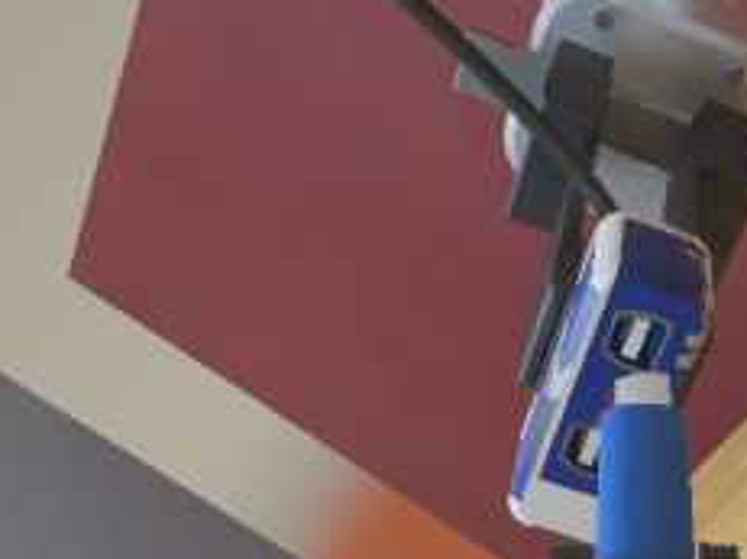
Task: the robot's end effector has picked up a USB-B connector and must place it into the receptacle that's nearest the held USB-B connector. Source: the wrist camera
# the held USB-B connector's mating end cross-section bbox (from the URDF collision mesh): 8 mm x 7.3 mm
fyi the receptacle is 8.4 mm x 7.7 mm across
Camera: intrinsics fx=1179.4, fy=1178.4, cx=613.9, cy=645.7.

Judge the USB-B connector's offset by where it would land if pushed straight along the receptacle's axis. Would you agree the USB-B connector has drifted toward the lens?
No
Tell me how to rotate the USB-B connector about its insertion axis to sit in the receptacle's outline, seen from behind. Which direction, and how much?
Clockwise, 18 degrees
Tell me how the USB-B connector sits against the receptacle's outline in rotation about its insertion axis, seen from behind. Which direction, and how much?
Counterclockwise, 18 degrees
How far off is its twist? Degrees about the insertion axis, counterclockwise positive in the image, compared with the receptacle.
+18
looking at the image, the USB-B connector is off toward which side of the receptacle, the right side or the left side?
the right side
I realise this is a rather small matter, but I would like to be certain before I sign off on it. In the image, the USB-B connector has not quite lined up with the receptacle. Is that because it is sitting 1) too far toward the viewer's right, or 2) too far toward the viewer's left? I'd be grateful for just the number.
1
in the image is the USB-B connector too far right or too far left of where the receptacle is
too far right
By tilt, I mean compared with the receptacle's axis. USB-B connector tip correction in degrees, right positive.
2
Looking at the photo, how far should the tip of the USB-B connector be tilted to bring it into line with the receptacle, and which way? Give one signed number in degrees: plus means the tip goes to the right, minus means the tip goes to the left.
2°
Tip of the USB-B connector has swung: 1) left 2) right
1
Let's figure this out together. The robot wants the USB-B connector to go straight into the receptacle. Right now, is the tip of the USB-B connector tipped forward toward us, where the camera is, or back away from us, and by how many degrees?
Forward toward us, 5 degrees.
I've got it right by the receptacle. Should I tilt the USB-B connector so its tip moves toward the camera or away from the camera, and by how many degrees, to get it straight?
Tip away from the camera, 5°
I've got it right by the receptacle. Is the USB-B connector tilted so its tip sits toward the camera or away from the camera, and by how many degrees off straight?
Tip toward the camera, 5°
